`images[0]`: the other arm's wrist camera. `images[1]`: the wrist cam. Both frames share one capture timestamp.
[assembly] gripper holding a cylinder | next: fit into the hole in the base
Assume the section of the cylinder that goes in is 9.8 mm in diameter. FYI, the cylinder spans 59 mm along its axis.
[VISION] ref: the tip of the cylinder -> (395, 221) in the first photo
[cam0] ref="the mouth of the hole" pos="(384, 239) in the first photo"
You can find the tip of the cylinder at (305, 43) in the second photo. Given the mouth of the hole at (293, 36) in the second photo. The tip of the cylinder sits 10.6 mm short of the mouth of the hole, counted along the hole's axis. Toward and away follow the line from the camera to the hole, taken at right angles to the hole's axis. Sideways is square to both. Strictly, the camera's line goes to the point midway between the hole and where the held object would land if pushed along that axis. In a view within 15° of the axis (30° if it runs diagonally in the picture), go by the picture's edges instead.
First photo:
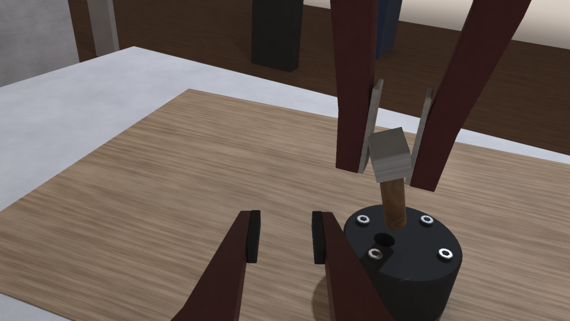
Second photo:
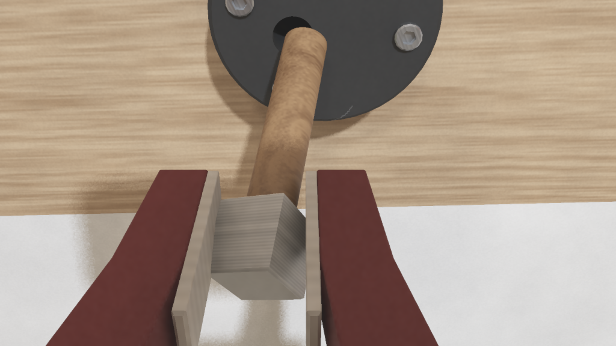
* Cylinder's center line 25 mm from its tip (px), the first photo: (392, 192)
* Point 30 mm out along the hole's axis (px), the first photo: (396, 188)
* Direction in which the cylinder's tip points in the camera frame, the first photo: [0.25, 0.60, 0.76]
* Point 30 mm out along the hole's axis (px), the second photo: (290, 87)
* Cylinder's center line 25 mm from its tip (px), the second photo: (286, 131)
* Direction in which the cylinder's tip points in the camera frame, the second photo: [0.16, -0.84, 0.52]
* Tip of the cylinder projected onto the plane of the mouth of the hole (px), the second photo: (305, 28)
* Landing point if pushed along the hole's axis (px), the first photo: (391, 238)

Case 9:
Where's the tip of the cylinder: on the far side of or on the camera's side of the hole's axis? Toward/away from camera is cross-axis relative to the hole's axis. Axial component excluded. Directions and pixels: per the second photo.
Camera's side

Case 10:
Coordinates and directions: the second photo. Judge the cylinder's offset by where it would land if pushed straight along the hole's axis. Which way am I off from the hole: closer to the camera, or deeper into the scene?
Closer to the camera.

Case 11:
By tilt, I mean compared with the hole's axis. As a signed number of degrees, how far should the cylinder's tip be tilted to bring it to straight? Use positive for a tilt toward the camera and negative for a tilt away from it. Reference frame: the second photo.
-26°

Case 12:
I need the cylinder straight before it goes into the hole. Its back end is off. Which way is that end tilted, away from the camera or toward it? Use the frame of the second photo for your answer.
Away from the camera.

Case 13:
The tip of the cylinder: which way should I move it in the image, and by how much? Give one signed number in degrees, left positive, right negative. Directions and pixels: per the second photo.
8°

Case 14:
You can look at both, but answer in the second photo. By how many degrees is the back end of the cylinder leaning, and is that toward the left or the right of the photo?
8°, toward the left.

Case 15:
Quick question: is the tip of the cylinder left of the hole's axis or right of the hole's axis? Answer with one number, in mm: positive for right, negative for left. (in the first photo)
+3.1
